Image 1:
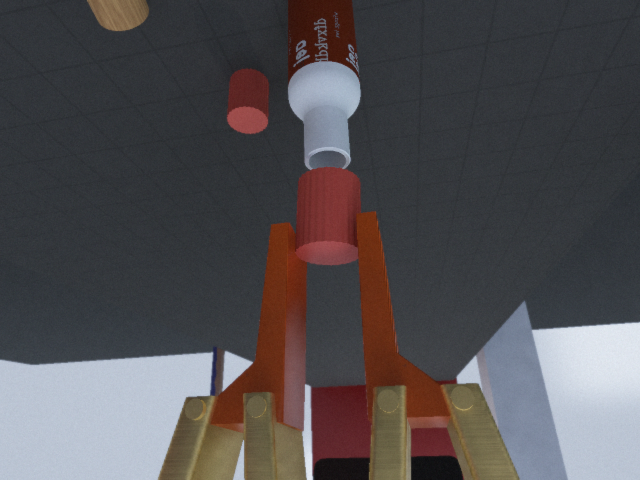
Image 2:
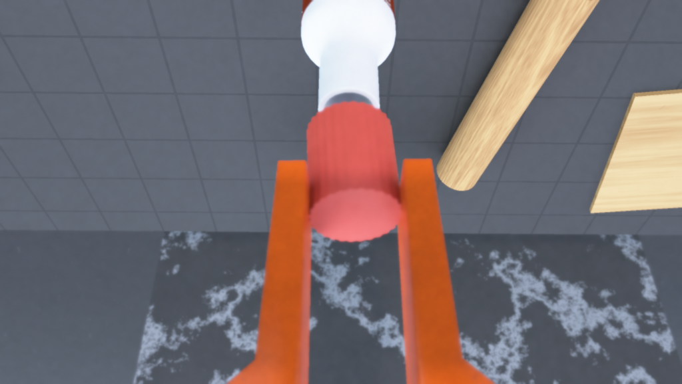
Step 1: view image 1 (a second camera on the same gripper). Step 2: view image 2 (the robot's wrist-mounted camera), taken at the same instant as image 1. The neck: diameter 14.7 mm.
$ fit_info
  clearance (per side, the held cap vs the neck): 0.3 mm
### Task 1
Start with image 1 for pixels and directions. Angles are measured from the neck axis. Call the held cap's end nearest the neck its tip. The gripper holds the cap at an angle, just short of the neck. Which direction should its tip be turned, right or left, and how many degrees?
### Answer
Left, 3 degrees

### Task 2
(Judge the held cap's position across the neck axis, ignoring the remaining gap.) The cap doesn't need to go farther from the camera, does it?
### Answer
No, it doesn't.

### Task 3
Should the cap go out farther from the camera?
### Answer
No

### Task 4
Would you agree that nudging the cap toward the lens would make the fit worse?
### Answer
No
